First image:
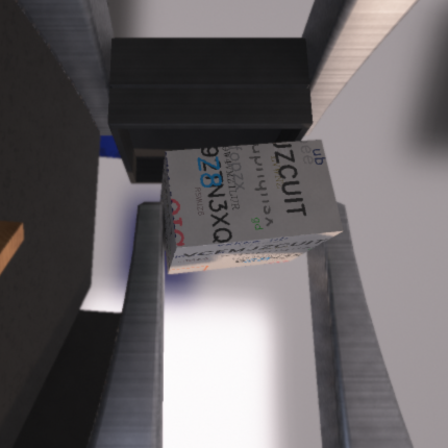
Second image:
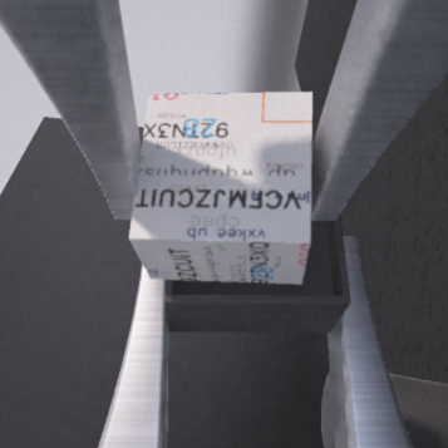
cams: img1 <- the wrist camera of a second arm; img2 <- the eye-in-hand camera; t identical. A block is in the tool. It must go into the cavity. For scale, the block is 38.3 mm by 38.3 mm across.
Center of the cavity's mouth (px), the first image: (204, 160)
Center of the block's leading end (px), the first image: (230, 174)
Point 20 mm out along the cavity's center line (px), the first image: (206, 229)
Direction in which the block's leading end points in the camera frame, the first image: [-0.12, -0.94, 0.31]
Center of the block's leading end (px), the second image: (229, 214)
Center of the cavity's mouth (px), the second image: (254, 221)
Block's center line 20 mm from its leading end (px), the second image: (224, 170)
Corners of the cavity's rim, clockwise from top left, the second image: (175, 155), (327, 156), (342, 295), (172, 294)
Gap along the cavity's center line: 4.4 mm
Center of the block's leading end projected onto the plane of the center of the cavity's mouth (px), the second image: (228, 222)
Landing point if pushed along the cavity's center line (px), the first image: (229, 159)
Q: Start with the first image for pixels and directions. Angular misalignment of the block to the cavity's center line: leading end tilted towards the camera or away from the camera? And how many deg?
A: Away, 2°
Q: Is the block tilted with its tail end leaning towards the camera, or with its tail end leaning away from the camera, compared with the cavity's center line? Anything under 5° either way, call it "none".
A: none
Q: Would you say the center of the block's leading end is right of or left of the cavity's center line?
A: Right
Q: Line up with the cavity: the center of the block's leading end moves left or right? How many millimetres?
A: Left, 7.0 mm
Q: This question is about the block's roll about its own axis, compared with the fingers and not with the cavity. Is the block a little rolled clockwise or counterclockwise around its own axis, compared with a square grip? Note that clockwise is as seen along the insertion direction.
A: Clockwise
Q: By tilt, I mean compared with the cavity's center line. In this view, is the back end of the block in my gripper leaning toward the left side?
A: No
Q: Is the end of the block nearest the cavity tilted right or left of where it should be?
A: left
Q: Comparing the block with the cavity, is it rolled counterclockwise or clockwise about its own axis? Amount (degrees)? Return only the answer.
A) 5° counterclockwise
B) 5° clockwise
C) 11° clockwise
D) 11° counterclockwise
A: B
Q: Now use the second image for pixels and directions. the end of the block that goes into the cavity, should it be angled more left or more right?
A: left
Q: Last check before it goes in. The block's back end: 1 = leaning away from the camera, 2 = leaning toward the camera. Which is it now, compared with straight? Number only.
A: 2
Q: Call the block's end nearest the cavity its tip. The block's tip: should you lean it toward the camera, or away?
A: toward
